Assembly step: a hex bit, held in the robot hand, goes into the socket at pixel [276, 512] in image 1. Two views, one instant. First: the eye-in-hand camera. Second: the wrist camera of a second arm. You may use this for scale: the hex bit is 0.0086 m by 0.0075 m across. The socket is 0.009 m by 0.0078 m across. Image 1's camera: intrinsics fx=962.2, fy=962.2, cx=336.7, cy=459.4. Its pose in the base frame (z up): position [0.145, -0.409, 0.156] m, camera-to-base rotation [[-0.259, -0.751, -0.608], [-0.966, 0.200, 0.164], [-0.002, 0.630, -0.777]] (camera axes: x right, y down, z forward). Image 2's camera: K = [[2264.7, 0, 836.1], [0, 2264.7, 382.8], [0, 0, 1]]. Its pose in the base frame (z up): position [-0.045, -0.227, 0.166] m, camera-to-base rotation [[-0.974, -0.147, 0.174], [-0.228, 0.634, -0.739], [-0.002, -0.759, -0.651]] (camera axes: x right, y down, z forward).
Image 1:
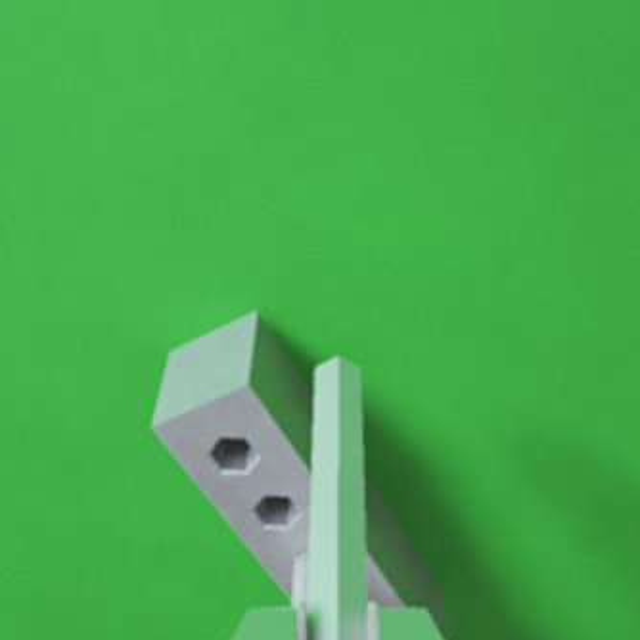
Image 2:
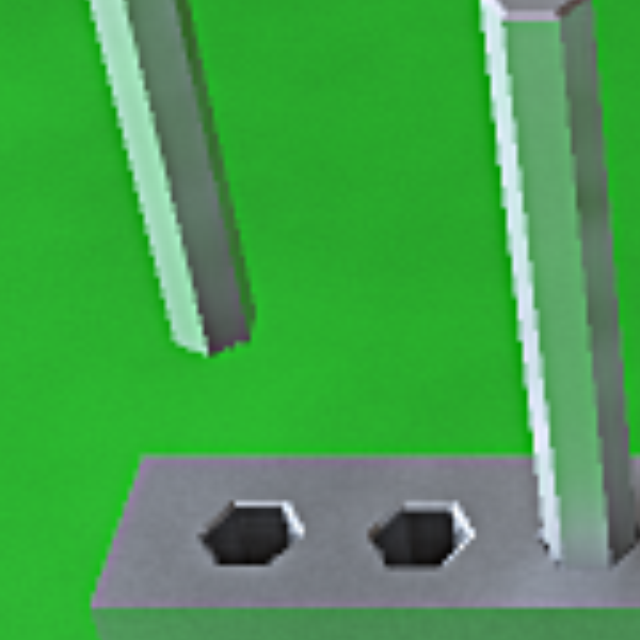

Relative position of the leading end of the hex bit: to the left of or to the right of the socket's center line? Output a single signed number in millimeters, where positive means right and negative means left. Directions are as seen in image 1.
10.0
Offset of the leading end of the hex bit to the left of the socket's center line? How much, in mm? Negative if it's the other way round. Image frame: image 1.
-10.0
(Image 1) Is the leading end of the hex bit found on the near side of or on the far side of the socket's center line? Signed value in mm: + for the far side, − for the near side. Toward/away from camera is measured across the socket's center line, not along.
-34.1
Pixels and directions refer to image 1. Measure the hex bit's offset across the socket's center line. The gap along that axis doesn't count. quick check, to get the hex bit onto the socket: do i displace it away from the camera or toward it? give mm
away from the camera, 34.1 mm
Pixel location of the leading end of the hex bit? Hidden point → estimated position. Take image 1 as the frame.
(338, 376)
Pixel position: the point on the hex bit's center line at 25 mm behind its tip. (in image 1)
(337, 470)
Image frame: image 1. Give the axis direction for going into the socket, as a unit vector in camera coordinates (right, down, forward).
[0.00, -0.63, 0.78]
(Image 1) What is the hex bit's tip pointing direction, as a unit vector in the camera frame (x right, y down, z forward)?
[0.00, -0.63, 0.78]
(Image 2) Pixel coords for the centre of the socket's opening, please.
(420, 533)
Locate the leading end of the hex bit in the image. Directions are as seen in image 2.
(217, 332)
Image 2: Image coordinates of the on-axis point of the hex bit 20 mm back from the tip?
(179, 170)
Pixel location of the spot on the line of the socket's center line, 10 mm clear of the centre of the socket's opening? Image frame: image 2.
(407, 453)
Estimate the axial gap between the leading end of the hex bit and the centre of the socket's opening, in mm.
2.6
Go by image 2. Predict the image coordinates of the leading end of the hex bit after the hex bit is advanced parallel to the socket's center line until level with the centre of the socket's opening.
(221, 352)
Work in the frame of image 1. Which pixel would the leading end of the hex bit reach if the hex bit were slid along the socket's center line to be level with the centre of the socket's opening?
(338, 367)
